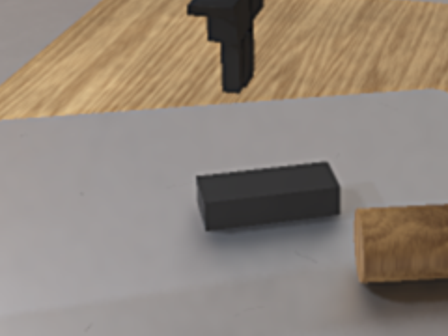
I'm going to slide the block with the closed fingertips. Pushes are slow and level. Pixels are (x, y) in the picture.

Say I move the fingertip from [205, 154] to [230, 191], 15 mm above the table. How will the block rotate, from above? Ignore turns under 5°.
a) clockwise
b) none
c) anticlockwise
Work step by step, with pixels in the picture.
In the picture, it goes mostly down.
The center of mass is at [268, 195]. Projected to the push's height, it's at [267, 187].
The push's line passes left of the center of mass.
Pushing down, left of the center of mass, turns it counterclockwise.
Answer: c
